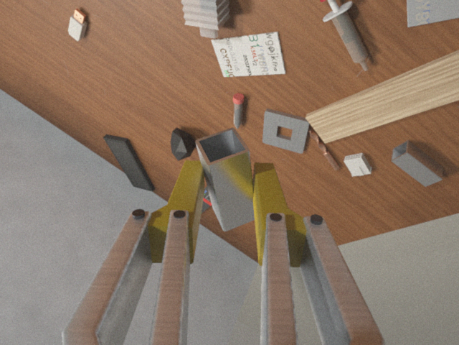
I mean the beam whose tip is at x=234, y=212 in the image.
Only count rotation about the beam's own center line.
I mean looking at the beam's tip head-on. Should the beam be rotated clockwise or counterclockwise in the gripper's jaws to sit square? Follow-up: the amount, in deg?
counterclockwise, 22°
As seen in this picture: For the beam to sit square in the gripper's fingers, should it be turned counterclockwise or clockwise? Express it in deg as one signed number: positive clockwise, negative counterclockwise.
22
